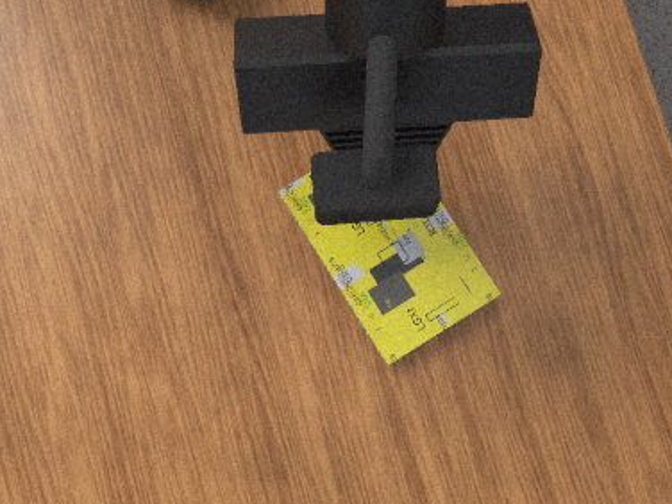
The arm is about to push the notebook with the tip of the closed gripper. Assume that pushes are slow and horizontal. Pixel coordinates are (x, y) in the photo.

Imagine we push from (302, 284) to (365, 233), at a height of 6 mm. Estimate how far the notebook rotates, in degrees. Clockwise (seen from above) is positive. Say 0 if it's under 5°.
22
